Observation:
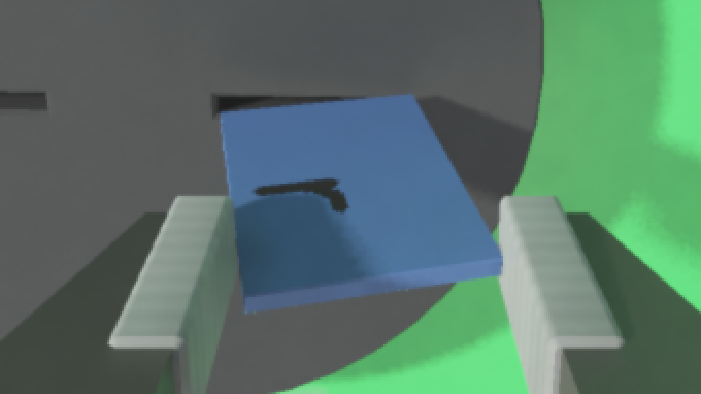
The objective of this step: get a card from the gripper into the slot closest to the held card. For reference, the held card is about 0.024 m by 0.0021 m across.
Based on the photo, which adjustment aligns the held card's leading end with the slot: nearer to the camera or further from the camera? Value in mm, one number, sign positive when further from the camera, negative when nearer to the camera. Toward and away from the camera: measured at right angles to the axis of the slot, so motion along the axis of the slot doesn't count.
3

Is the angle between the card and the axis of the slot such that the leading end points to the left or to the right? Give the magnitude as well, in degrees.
Left, 16°

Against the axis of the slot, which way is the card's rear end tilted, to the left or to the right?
Right

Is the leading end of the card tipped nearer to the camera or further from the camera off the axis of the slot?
Nearer
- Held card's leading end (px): [318, 109]
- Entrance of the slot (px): [308, 107]
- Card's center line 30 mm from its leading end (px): [373, 271]
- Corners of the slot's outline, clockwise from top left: [215, 97], [401, 100], [400, 117], [216, 114]
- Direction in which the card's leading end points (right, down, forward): [-0.22, -0.40, 0.89]
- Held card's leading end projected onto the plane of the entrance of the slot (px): [322, 92]
